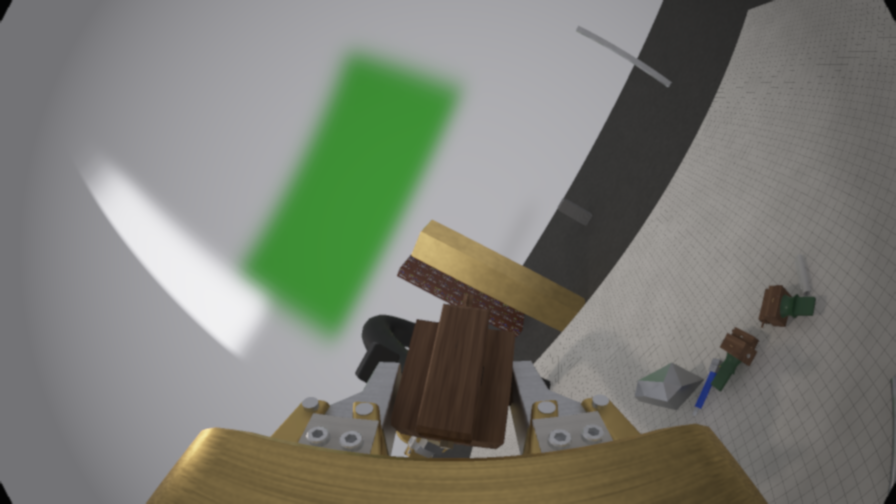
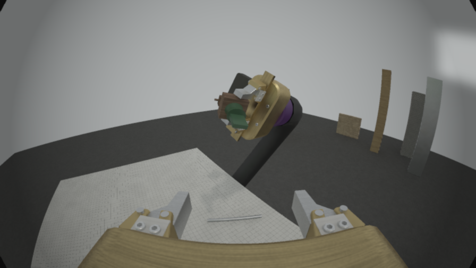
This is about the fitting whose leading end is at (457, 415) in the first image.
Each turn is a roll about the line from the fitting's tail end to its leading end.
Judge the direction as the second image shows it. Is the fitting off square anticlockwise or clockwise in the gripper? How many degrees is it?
9.9 degrees anticlockwise
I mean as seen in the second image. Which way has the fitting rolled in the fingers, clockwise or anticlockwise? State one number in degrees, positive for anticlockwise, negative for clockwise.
9.9
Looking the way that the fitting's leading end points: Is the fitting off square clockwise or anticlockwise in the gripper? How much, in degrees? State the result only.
9.9 degrees clockwise
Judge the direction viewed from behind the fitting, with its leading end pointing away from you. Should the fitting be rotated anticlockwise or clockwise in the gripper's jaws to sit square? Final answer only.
anticlockwise
